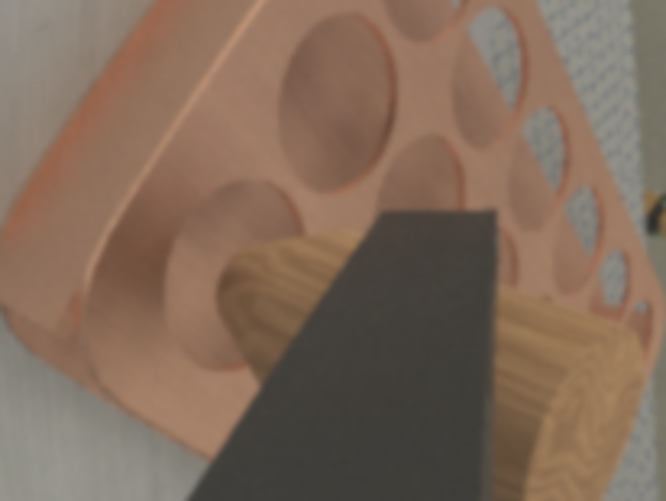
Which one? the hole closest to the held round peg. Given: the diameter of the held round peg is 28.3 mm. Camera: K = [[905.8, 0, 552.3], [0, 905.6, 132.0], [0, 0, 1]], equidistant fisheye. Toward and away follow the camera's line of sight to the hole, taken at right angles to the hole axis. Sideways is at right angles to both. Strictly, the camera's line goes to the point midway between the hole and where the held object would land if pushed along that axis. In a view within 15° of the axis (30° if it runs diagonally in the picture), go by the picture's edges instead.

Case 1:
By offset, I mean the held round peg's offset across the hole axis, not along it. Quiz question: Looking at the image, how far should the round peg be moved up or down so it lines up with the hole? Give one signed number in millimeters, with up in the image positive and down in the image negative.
+1 mm
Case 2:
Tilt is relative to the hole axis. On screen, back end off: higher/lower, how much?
Lower, 5°
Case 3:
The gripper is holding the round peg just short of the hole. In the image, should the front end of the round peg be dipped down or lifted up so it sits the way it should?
down
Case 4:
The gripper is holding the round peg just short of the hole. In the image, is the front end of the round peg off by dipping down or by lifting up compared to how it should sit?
up
